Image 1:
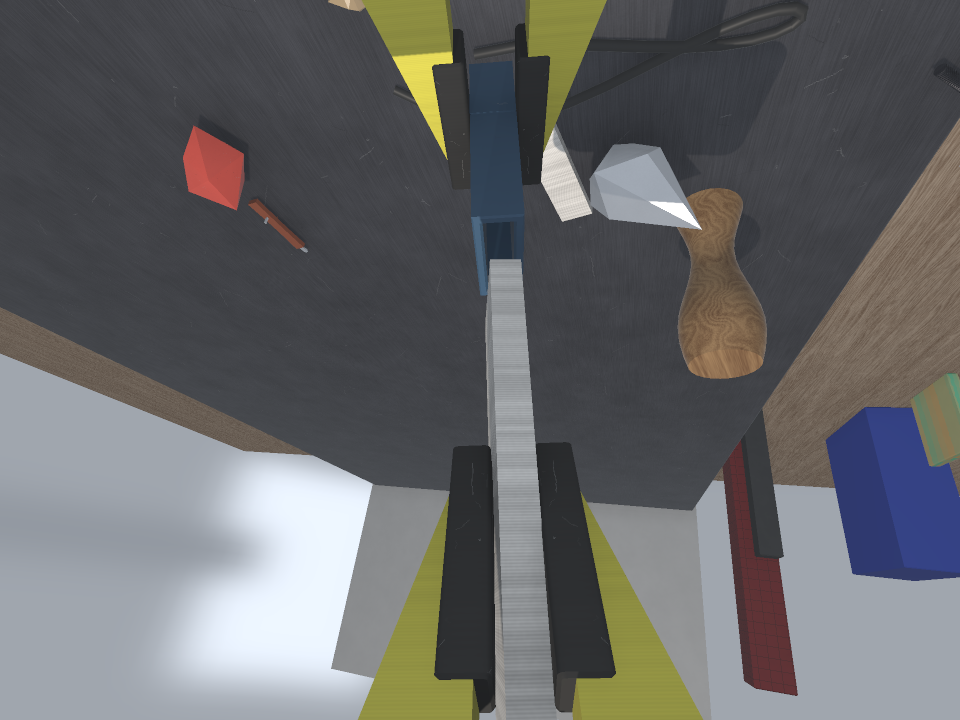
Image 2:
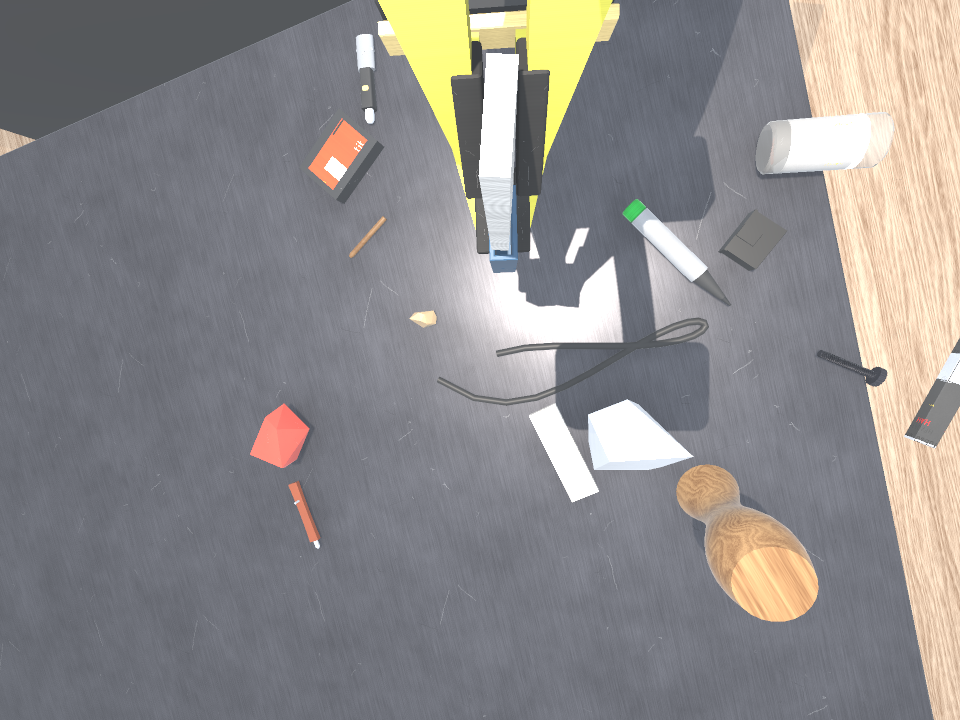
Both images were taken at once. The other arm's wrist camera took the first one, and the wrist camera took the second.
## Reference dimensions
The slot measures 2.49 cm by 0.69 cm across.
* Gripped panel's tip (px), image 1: [501, 294]
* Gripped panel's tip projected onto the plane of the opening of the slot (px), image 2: [502, 222]
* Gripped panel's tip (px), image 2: [502, 217]
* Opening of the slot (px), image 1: [499, 260]
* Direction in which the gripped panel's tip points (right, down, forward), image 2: [0.06, -0.05, 1.00]
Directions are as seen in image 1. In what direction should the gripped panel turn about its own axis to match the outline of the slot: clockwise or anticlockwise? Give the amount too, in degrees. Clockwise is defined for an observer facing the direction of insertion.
Anticlockwise, 6°
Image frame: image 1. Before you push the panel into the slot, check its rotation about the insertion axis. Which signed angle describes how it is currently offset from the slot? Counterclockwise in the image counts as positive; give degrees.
-6°
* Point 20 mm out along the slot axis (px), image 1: [503, 332]
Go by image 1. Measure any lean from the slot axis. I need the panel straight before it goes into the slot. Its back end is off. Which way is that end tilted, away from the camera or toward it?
Toward the camera.
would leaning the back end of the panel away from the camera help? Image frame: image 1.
yes
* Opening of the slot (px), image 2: [502, 223]
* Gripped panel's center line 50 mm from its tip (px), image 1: [512, 516]
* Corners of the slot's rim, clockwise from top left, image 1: [482, 225], [513, 223], [514, 289], [488, 290]
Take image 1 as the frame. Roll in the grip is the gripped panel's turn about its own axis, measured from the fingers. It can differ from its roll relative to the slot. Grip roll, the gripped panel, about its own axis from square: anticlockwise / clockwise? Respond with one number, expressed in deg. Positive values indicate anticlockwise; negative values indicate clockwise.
-6
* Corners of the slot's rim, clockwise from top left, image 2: [493, 191], [510, 190], [512, 254], [495, 254]
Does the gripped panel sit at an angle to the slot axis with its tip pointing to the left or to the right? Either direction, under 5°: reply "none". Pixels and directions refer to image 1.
none
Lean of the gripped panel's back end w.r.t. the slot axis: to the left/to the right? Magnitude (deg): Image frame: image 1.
0°
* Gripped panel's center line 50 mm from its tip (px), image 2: [500, 171]
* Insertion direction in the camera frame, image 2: [0.06, -0.10, 0.99]
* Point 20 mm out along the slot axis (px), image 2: [502, 211]
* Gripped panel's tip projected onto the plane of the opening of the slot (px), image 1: [499, 260]
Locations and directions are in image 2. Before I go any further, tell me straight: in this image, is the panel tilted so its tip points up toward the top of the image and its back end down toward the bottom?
No
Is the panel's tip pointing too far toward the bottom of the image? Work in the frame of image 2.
Yes
